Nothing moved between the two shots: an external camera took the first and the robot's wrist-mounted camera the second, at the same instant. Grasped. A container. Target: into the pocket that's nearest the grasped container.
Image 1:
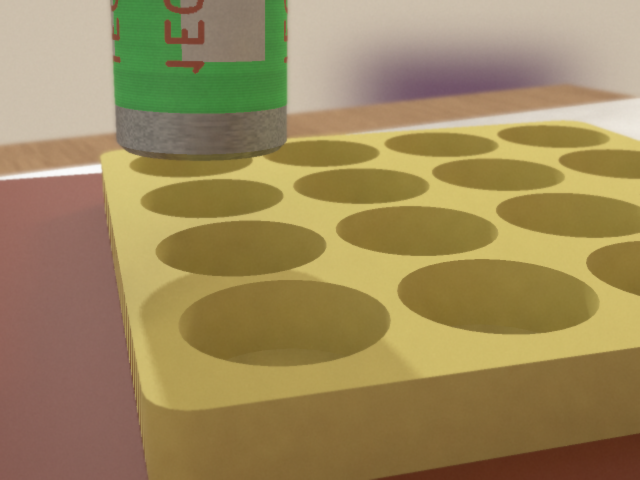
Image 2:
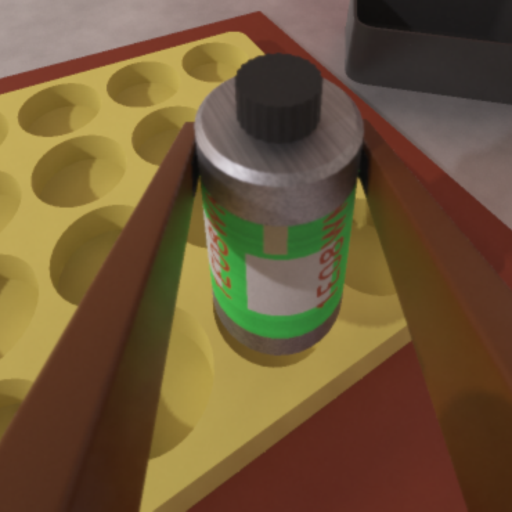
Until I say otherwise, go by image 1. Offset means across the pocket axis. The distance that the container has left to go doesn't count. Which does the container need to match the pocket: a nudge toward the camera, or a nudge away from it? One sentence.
It needs a nudge toward the camera.

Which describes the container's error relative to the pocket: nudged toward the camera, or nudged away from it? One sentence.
It's nudged away from the camera.

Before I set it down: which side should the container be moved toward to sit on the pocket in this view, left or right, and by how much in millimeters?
Right, 9.5 millimeters

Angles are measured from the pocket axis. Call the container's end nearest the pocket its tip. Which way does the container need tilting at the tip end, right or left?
Right

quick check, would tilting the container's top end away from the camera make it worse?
yes
